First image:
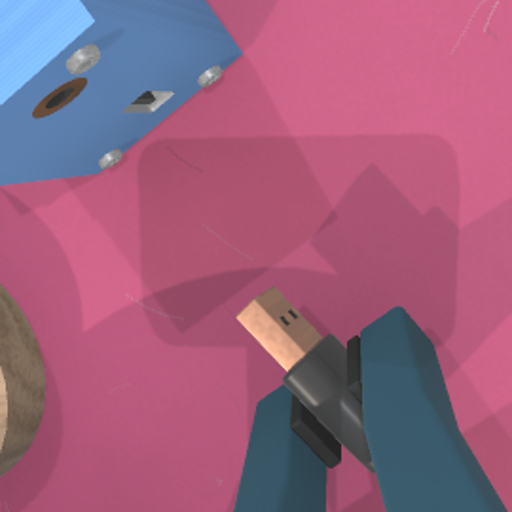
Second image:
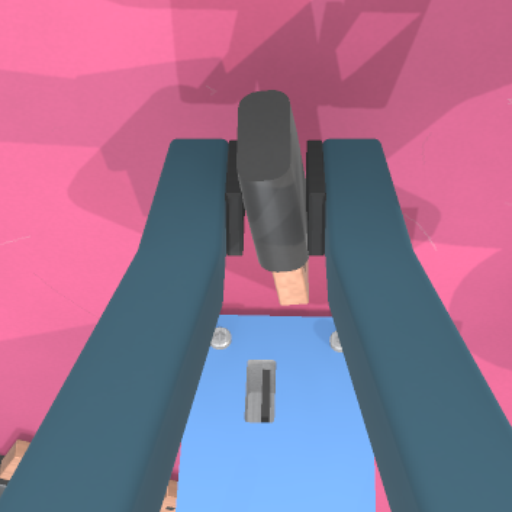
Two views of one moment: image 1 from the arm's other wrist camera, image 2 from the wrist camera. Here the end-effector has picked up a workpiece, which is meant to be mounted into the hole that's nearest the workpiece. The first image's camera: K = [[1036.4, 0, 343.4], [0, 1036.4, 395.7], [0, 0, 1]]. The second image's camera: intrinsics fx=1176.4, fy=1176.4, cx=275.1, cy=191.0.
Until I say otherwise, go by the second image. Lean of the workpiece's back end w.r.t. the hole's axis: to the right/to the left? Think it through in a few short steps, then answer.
Tip at (294,273)
30 mm back along its center line: (266,147)
If it were straight, that would be at (297,146)
The difference has a component of 30.4 px to the left
At about 7.31 px/mm, that's 30.4 / 7.31 = 4.2 mm
Its back end leans asin(4.2 / 30) = 8° that way, so its tip points to the right
Answer: left
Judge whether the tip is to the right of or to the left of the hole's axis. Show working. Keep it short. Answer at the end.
Tip at (294,273), hole at (260,390)
Gap along the axis ≈ 34.2 mm
Pushed straight in, it lands at (291,384)
Its miss has a component of 31.2 px to the right
Scale that way ≈ 5.6 px/mm
Offset = 31.2 / 5.6 = 5.6 mm
Answer: right
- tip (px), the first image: (254,300)
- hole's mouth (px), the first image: (149,102)
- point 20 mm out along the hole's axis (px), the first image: (226,208)
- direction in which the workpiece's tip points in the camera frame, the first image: [-0.69, -0.73, -0.06]
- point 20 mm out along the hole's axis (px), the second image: (259,329)
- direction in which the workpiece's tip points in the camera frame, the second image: [0.14, 0.63, 0.77]
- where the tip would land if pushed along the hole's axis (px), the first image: (126,124)
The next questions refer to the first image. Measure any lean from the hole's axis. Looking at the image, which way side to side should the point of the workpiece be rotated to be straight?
Right
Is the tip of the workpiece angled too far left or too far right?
Too far left
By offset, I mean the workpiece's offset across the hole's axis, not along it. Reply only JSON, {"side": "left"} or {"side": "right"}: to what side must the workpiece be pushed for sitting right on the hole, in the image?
{"side": "right"}
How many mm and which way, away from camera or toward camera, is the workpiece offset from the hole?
3.0 mm away from the camera.
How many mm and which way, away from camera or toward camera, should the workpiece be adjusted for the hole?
3.0 mm toward the camera.
